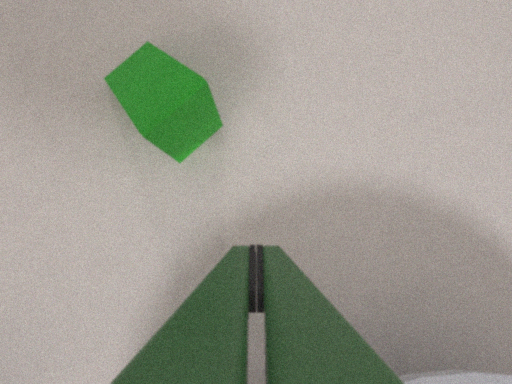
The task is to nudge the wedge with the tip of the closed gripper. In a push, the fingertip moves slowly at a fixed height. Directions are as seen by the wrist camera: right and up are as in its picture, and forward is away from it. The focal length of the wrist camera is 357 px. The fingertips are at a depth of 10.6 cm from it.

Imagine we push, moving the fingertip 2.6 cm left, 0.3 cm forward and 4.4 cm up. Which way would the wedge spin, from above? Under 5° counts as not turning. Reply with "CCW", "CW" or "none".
none

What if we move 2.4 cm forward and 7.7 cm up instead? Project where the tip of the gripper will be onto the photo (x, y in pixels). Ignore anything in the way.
[256, 30]

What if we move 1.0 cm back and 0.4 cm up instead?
[257, 246]

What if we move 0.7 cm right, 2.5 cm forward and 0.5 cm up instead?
[275, 227]
